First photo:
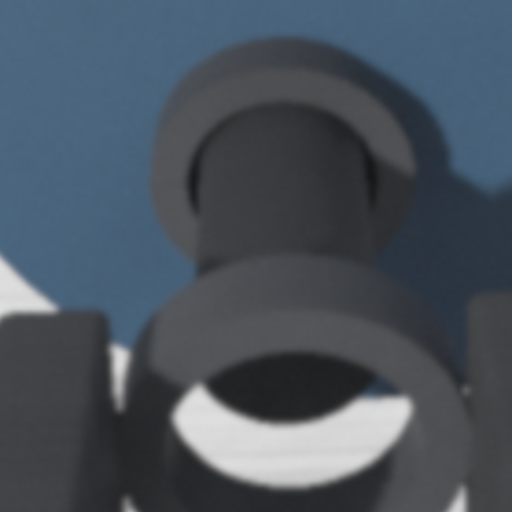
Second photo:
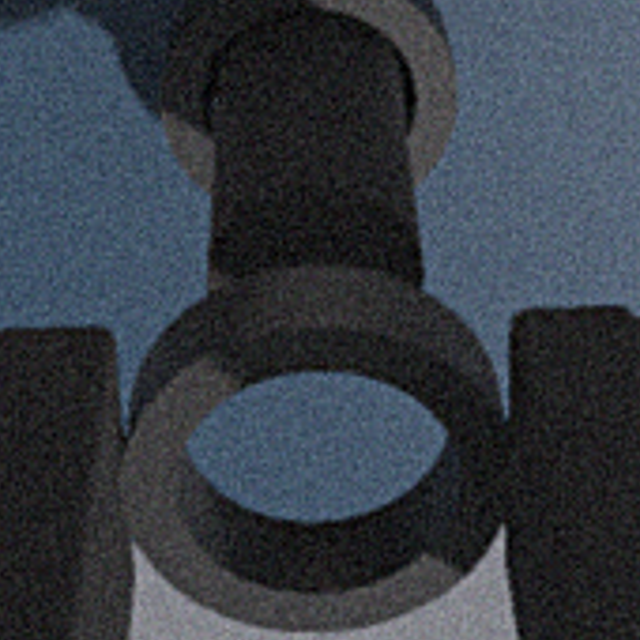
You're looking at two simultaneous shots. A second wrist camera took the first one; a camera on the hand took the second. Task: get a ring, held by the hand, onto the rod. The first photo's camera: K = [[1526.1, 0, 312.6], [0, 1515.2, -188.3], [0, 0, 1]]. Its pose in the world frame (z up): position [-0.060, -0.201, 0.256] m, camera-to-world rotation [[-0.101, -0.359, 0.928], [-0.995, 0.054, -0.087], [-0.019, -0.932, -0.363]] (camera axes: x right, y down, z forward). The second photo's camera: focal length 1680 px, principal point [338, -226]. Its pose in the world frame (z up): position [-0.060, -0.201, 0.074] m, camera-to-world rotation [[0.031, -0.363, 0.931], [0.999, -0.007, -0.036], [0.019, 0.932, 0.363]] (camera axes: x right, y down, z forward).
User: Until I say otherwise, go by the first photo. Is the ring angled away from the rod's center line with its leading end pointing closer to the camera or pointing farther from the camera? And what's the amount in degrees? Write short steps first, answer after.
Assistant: Leading end at [292, 391]
10 mm back along its center line: [295, 483]
If it were straight, that would be at [295, 483]
The difference has a component of 0.0 px farther from the camera
At about 9.97 px/mm, that's 0.0 / 9.97 = 0.0 mm
Its back end leans asin(0.0 / 10) = 0° that way
So: 0°

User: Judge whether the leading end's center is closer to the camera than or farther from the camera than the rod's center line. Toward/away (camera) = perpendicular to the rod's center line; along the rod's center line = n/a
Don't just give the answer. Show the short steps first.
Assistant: The first photo: leading end at [292, 391], rod at [287, 350]
The second photo: leading end at [315, 416], rod at [315, 278]
Let g be the gap along the axis, d the offset away from the first photo's camera, and s the offset to the right in the first photo
s ≈ 0.3 mm
In the first photo it looks 3.2 mm out along the axis: 0.65 g + 0.76 d = 3.2
In the second photo it looks 10.0 mm out along the axis: 0.62 g - 0.79 d = 10.0
Solving: g = 10.3 mm, d = -4.6 mm
So: Closer

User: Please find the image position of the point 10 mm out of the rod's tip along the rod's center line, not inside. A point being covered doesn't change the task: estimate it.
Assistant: [289, 432]

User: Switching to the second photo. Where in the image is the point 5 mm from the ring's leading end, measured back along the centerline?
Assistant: [317, 466]

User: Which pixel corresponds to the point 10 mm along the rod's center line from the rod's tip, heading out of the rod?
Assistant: [318, 364]

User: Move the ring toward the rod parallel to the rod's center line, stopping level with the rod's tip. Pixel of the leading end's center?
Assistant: [313, 325]

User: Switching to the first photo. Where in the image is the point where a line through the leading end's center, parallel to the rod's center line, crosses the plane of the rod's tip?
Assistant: [289, 308]

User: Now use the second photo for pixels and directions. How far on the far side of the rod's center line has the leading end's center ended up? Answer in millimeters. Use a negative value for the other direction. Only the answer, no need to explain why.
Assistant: 4.6

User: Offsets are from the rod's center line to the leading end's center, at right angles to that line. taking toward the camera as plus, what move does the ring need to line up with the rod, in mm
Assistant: +4.6 mm
